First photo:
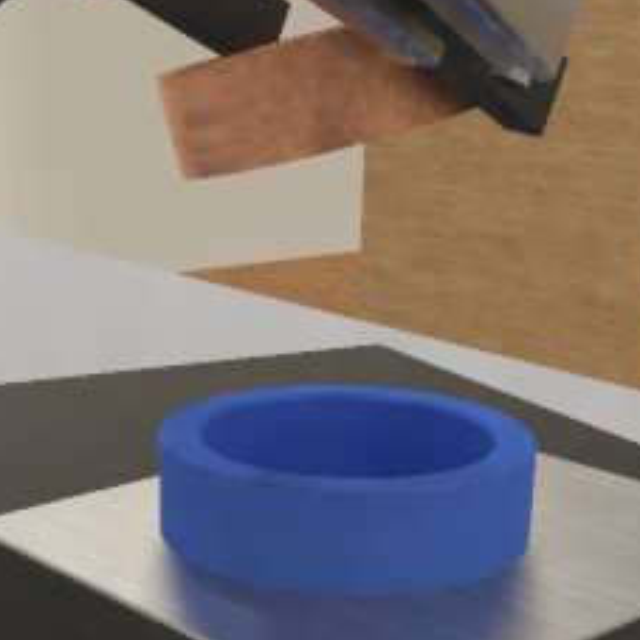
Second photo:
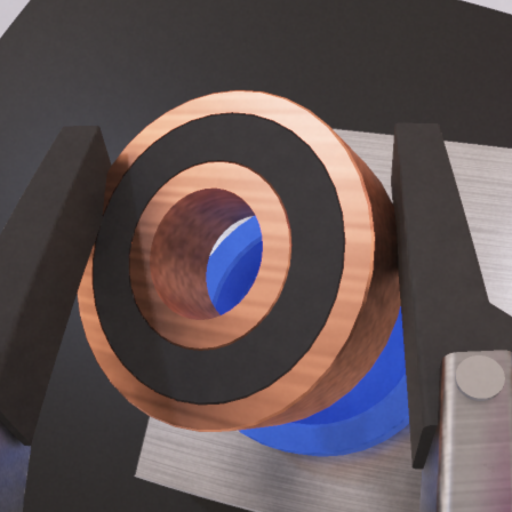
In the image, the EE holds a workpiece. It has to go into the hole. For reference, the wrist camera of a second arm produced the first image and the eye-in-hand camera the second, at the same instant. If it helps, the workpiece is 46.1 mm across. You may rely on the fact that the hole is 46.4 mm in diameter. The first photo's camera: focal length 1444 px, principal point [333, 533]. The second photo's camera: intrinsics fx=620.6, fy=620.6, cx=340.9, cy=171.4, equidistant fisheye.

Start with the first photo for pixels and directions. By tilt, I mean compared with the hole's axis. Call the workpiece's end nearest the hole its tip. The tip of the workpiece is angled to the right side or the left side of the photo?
It is angled to the right side.

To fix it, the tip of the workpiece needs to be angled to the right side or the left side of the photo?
It needs to be angled to the left side.

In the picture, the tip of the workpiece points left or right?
right

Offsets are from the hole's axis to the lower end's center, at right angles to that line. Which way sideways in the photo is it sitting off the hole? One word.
left

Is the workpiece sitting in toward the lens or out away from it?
in

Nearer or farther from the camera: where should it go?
farther
